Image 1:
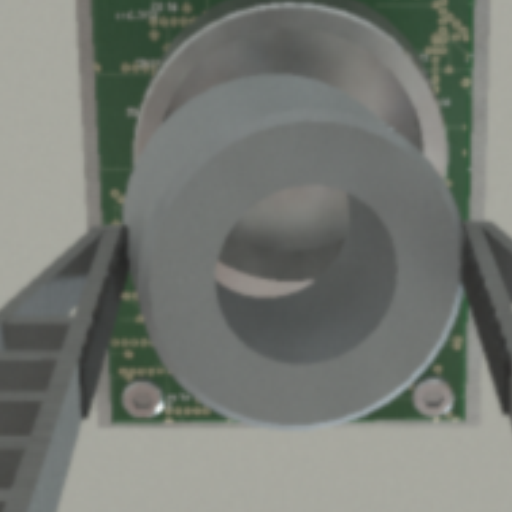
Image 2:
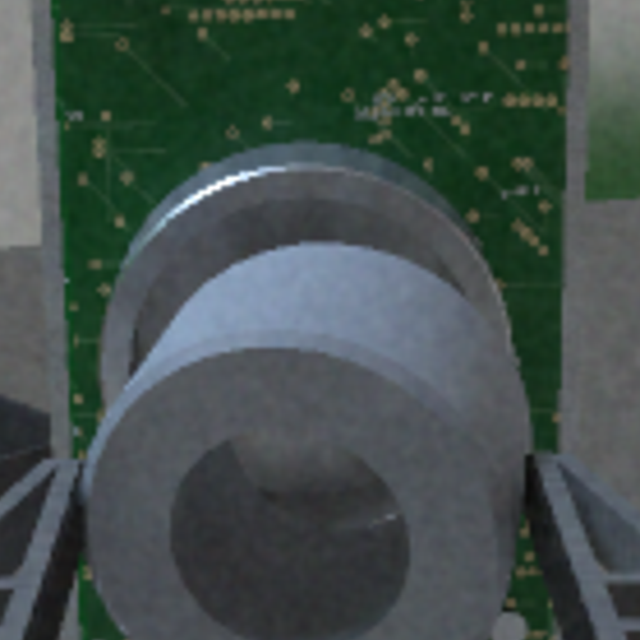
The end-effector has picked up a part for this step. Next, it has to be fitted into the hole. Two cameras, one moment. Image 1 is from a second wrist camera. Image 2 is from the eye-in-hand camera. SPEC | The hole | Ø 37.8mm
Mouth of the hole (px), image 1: (290, 158)
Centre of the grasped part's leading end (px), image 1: (270, 219)
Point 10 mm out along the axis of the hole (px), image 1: (291, 181)
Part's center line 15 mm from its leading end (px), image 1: (293, 254)
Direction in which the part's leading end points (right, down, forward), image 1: [-0.17, -0.17, 0.97]
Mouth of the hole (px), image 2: (305, 370)
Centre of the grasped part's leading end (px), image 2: (334, 430)
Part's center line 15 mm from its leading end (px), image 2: (306, 499)
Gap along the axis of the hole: 21.7 mm
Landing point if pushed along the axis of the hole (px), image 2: (330, 361)
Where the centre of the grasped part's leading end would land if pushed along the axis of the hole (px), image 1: (271, 165)
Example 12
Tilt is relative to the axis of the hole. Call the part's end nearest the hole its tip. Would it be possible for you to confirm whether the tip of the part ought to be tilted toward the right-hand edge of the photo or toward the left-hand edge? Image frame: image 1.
It ought to be tilted toward the right-hand edge.
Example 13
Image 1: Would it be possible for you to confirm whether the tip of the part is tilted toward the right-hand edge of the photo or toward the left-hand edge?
It is tilted toward the left-hand edge.
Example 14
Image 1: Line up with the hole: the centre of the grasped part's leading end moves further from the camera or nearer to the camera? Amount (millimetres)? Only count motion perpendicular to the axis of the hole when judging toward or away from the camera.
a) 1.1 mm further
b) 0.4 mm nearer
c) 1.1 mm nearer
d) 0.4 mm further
c
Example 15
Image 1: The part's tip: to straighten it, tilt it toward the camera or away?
Toward, by 5°.
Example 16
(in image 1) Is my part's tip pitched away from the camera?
Yes.
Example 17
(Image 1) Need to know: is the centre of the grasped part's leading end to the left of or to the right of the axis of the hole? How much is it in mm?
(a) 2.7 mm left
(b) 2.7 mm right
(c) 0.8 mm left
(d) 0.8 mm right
a
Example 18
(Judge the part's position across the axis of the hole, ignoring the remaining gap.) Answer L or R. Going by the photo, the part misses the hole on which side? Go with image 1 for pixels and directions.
L
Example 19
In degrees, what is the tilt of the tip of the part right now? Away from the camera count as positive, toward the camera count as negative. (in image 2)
-4°
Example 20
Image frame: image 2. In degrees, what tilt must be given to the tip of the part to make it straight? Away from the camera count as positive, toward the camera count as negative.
+4°
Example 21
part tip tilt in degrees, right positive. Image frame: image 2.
11
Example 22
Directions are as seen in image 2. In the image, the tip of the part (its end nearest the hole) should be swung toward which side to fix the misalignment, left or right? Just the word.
left
